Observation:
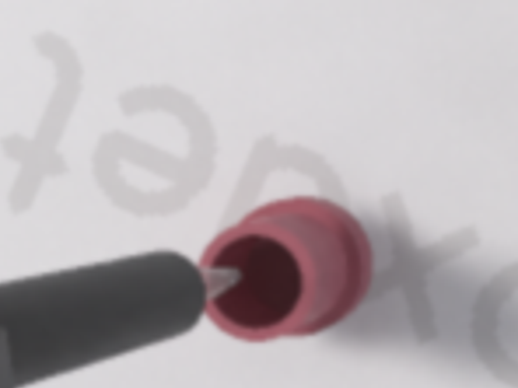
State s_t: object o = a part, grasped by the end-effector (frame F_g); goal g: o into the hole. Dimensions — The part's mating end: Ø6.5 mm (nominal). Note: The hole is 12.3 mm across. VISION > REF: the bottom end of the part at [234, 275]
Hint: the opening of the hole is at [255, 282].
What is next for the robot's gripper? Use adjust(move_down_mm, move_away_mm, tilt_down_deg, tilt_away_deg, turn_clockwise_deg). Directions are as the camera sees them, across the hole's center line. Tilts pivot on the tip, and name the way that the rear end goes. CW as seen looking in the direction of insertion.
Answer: adjust(1.6, -0.3, 2, -8, 0)
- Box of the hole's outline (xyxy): [208, 234, 302, 329]
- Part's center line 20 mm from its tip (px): [158, 296]
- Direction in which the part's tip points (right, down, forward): [0.16, -0.06, 0.99]
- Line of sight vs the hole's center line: 16.9°
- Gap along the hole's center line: 6.3 mm
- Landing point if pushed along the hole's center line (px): [249, 270]
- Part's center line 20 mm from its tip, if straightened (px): [182, 293]
